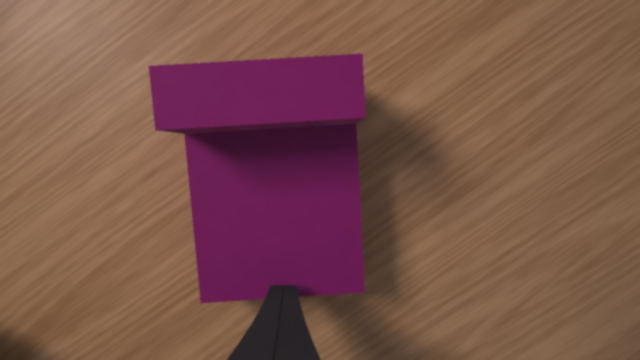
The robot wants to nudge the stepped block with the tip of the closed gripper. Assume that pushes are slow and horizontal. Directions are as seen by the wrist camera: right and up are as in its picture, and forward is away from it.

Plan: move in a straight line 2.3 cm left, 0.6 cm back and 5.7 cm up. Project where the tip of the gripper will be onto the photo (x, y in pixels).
(207, 110)

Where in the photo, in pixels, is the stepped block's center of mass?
(275, 171)

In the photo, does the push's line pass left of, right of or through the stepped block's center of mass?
Left of it

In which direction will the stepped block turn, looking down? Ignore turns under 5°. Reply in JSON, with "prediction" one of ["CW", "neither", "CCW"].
{"prediction": "CW"}
